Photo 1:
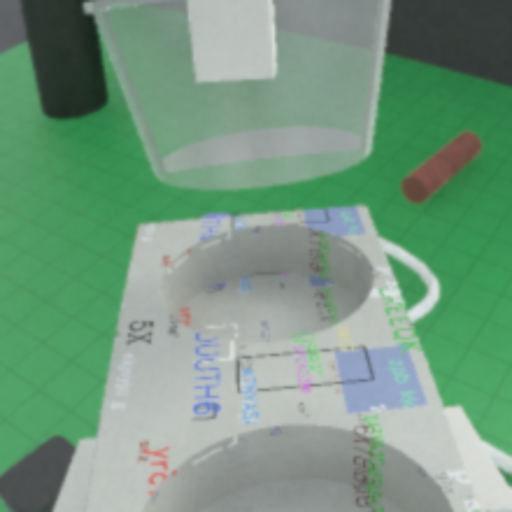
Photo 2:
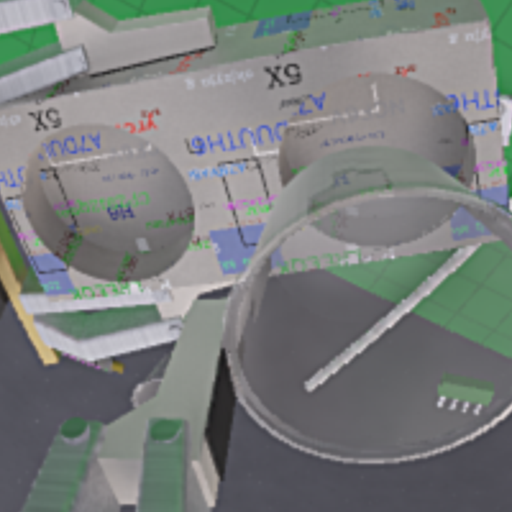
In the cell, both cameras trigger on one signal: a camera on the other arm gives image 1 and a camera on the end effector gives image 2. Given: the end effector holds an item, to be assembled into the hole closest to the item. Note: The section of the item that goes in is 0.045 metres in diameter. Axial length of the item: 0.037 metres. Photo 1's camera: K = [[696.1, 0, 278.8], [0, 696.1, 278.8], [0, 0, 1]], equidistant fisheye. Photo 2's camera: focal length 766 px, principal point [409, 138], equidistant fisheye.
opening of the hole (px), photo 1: [266, 276]
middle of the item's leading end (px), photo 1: [262, 155]
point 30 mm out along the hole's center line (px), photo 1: [257, 156]
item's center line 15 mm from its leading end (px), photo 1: [253, 84]
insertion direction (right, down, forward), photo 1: [0.06, 0.84, 0.54]
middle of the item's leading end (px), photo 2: [368, 240]
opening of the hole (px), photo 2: [377, 165]
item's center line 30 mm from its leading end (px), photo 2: [391, 322]
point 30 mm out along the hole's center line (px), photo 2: [380, 231]
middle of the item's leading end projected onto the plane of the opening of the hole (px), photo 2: [366, 170]
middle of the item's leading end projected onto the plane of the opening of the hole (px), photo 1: [271, 282]

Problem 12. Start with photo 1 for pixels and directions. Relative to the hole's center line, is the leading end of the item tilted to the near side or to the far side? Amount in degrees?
near side, 8.1°

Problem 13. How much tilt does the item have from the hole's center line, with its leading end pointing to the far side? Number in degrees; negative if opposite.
-8.1

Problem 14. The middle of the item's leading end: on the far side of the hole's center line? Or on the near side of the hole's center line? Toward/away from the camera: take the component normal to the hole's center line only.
near side

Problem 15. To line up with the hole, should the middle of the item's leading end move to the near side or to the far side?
far side

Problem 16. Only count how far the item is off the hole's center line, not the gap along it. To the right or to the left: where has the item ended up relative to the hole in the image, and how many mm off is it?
To the right, 1.1 mm

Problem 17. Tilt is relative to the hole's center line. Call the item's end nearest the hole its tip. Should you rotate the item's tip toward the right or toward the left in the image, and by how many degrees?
Toward the left, 2.5°

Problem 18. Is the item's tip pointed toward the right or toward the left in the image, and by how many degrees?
Toward the right, 2.5°

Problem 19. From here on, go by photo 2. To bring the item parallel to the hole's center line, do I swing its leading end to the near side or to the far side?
near side

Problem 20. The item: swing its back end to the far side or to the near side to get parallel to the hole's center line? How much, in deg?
far side, 3.6°
